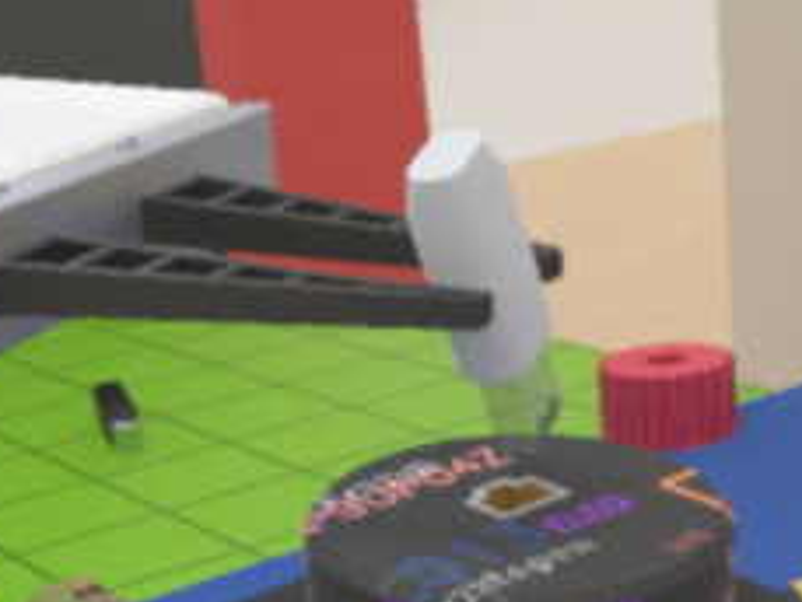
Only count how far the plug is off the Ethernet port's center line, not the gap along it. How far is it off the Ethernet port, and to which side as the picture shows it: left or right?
2.5 mm to the right
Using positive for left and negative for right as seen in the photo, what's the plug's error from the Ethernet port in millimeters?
-2.5 mm
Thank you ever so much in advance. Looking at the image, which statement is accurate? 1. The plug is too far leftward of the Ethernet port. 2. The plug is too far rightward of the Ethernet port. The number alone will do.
2
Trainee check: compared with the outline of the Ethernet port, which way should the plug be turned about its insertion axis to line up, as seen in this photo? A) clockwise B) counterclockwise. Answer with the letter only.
A
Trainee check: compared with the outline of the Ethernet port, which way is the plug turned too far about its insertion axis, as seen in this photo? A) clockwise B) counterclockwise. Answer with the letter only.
B
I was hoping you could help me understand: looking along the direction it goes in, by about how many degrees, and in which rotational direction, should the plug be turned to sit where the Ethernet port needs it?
22° clockwise
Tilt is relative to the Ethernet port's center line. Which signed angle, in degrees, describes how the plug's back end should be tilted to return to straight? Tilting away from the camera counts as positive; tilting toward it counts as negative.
+16°
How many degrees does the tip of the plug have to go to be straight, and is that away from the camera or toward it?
16°, toward the camera
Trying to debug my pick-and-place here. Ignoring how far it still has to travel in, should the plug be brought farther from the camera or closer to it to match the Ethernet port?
Closer
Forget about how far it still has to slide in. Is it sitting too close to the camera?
No
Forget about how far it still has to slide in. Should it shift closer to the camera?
Yes
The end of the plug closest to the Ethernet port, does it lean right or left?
It leans right.
